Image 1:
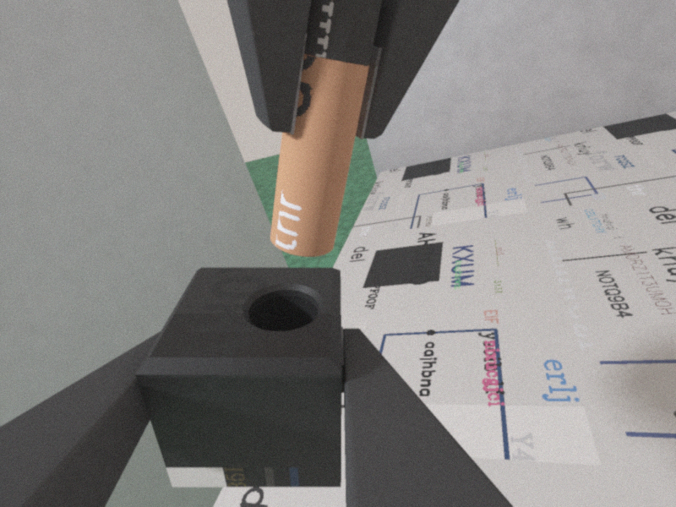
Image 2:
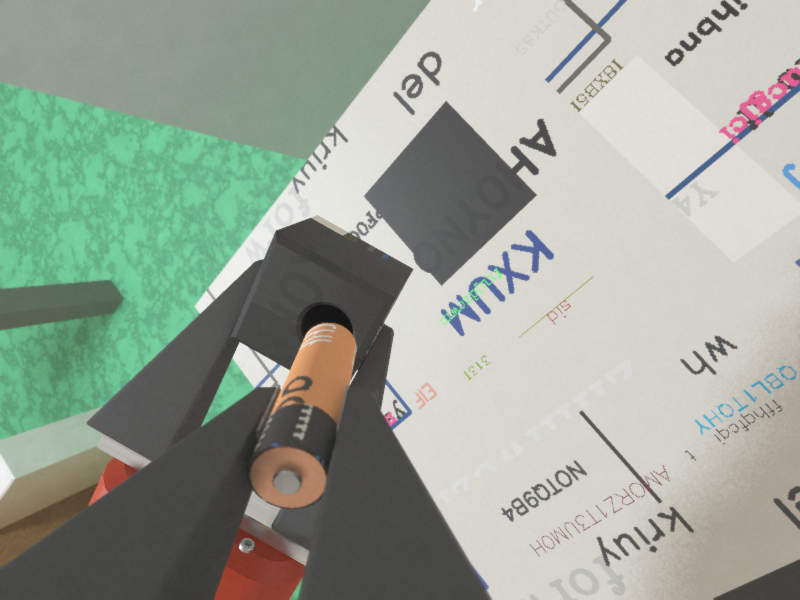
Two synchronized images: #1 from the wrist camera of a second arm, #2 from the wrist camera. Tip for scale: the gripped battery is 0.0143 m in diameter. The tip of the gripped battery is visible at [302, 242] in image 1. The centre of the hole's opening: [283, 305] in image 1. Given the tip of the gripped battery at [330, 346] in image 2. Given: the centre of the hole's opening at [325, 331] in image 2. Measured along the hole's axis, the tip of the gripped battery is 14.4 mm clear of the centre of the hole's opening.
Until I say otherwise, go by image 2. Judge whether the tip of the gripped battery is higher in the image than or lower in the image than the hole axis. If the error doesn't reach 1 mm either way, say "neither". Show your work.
Leading end at [330, 346], hole at [325, 331]
Gap along the axis ≈ 14.4 mm
Pushed straight in, it lands at [345, 327]
Its miss has a component of 4.8 px up in the image
Scale that way ≈ 3.15 px/mm
Offset = 4.8 / 3.15 = 1.5 mm
Answer: higher

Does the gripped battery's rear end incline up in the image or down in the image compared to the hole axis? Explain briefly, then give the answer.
Leading end at [330, 346]
50 mm back along its center line: [288, 478]
If it were straight, that would be at [239, 459]
The difference has a component of 17.0 px down in the image
At about 5.03 px/mm, that's 17.0 / 5.03 = 3.4 mm
Its rear end leans asin(3.4 / 50) = 4° that way, so its leading end points up in the image
Answer: down

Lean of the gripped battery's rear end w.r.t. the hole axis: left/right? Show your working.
Leading end at [330, 346]
50 mm back along its center line: [288, 478]
If it were straight, that would be at [239, 459]
The difference has a component of 45.8 px right
At about 5.56 px/mm, that's 45.8 / 5.56 = 8.2 mm
Its rear end leans asin(8.2 / 50) = 9° that way, so its leading end points left
Answer: right
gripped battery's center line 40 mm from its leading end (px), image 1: [332, 45]
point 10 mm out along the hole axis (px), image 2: [314, 344]
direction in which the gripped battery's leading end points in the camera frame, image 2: [0.01, -0.36, 0.93]
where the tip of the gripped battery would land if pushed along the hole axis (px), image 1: [304, 295]

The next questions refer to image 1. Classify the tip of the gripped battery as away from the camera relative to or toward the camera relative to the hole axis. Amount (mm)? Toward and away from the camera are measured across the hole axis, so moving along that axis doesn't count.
away, 3.5 mm
